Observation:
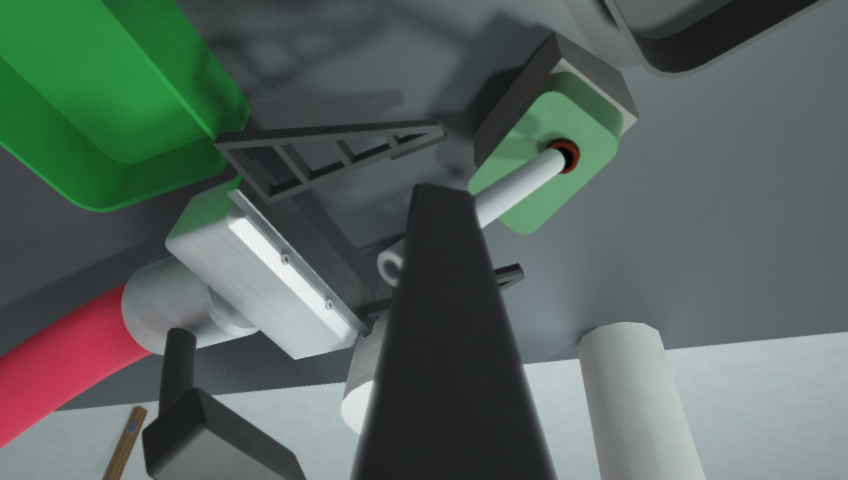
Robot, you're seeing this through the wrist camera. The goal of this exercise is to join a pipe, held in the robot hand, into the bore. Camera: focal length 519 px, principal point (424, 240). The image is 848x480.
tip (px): (552, 161)
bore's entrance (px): (560, 158)
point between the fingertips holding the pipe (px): (435, 227)
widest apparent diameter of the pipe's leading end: 26 px
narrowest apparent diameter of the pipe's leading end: 23 px
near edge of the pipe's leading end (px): (557, 150)
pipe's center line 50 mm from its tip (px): (483, 207)
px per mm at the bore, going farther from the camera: 2.4
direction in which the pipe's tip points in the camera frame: [0.59, -0.39, 0.71]
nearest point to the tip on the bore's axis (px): (556, 168)
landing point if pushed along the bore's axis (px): (556, 151)
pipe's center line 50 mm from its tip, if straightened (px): (519, 231)
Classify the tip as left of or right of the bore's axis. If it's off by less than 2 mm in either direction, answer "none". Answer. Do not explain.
left
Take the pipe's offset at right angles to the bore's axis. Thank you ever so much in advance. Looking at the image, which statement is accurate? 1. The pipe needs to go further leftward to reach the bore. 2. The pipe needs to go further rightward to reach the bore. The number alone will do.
2
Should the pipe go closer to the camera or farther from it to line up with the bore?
Farther
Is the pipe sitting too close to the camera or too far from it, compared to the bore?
Too close
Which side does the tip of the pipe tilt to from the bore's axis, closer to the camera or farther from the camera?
farther
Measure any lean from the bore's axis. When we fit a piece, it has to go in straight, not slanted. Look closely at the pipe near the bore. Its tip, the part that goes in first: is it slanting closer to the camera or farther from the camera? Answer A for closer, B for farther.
B
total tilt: 14.9°
